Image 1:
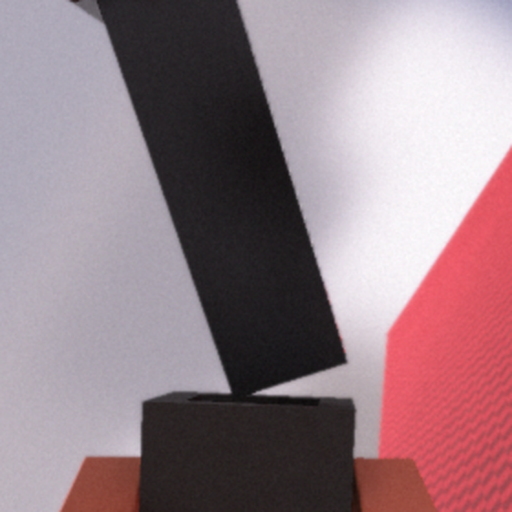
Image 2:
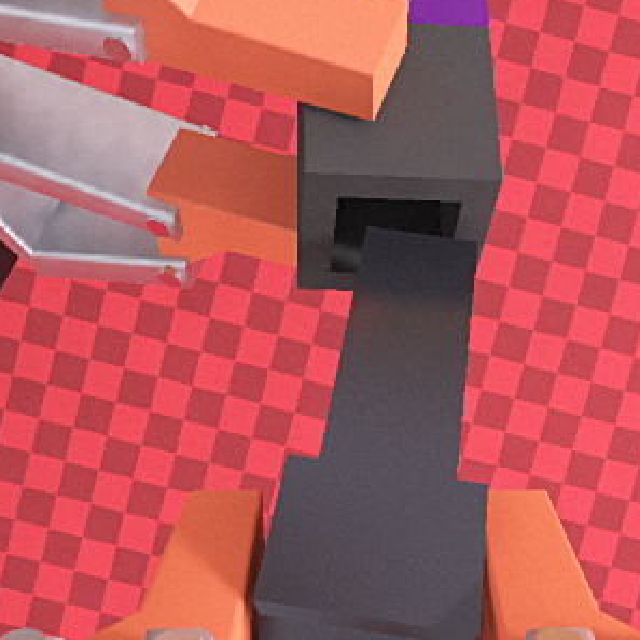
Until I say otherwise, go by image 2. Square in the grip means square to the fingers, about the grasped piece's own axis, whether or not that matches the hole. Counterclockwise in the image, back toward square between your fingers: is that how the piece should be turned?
Yes

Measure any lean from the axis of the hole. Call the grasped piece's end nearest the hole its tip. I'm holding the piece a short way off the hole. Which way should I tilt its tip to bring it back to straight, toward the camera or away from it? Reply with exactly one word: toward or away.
toward

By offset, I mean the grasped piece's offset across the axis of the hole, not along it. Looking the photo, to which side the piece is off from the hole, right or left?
Right

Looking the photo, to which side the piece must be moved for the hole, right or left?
Left

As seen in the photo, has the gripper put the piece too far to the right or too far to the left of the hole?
It has put it too far to the right.

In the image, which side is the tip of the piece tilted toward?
Right

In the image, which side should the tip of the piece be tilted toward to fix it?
Left

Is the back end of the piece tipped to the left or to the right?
left

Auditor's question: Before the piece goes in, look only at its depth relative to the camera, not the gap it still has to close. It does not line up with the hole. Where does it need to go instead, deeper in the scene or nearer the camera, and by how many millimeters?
Nearer the camera, 5 mm
